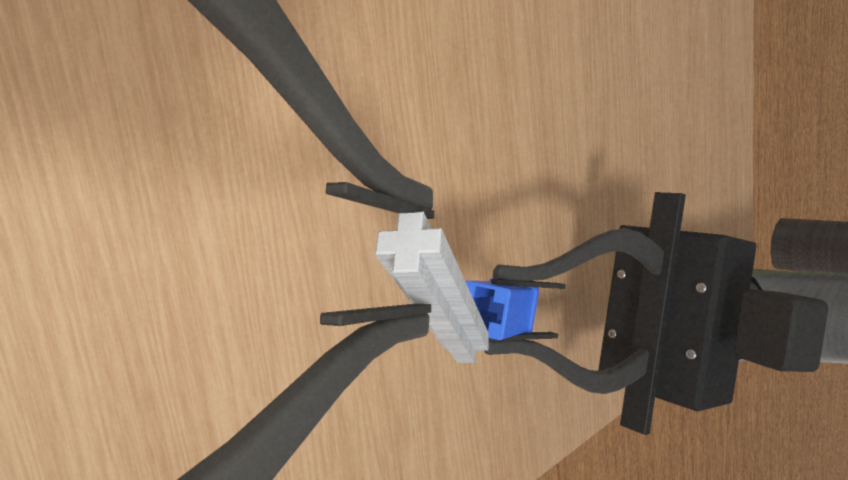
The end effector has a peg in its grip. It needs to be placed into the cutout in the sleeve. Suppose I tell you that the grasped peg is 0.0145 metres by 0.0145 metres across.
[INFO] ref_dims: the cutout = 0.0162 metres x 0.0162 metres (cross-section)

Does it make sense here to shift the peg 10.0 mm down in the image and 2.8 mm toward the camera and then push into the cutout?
Not yet. That move goes the wrong way. Tilt the peg's rear end 19° down in the image and 14° away from the camera, pivoting on its leading end. Turn it 14° clockwise, as seen from its rear end. Move the peg 10.0 mm up in the image and 2.8 mm toward the camera. Then guide it straight in.
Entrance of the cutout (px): [481, 309]
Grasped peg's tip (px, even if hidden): [467, 342]
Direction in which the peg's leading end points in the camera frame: [0.23, 0.44, 0.87]
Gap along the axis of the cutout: 14.2 mm
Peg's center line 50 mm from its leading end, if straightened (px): [402, 360]
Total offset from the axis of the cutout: 10.4 mm
